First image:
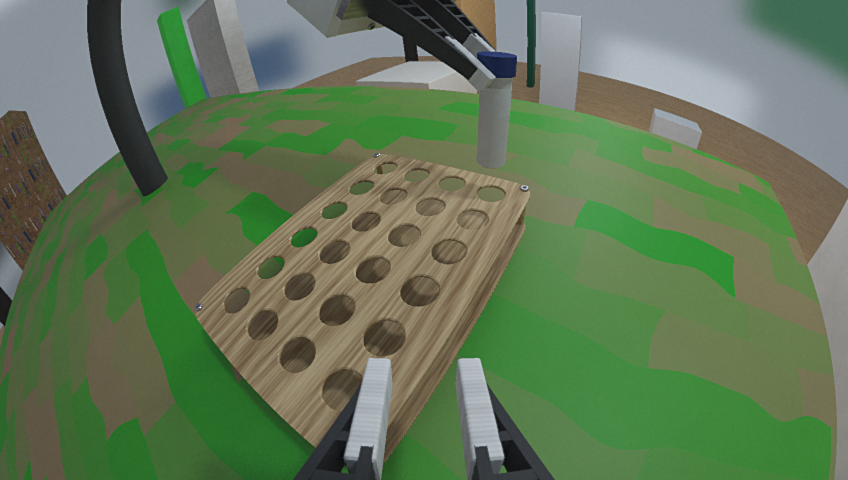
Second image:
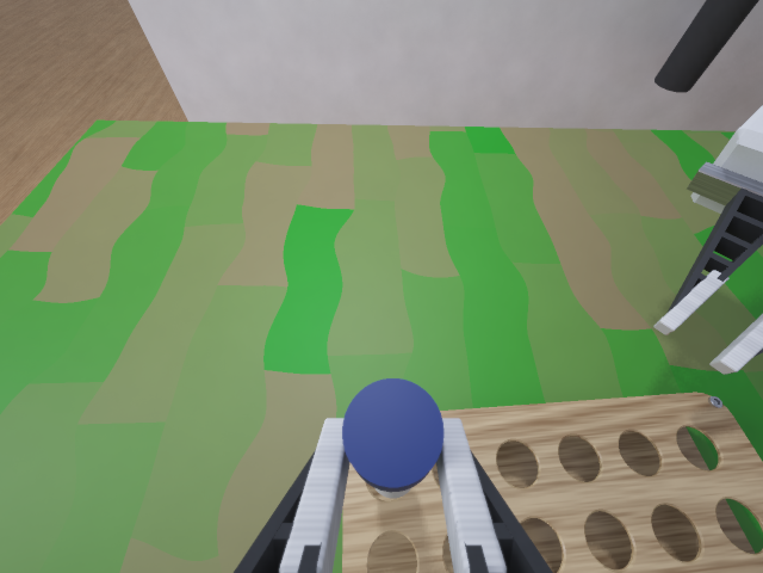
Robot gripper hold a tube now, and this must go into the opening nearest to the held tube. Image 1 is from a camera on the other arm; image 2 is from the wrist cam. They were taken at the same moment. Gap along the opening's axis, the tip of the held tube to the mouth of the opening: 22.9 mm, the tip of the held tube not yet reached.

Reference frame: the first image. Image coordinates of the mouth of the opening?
[490, 192]
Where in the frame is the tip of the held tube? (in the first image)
[490, 162]
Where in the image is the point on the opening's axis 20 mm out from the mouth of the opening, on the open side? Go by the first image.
[491, 165]
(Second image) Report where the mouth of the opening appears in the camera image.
[387, 474]
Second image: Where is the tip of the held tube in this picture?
[393, 470]
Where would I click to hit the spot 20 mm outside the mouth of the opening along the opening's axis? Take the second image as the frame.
[389, 470]
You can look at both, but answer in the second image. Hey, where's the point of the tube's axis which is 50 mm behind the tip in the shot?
[393, 442]
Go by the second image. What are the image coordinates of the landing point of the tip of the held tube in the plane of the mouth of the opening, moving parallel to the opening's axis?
[391, 475]
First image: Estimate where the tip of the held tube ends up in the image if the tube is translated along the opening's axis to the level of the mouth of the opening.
[489, 193]
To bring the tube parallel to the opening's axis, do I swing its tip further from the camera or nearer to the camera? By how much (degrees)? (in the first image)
Further, 1°
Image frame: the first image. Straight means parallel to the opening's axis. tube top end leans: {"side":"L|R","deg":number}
{"side":"R","deg":3}
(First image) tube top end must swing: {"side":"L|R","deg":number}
{"side":"L","deg":3}
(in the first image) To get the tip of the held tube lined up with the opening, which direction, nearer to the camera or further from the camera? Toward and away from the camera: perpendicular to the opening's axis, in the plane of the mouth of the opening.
Further
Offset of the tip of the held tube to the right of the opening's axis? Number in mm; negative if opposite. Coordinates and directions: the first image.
-1
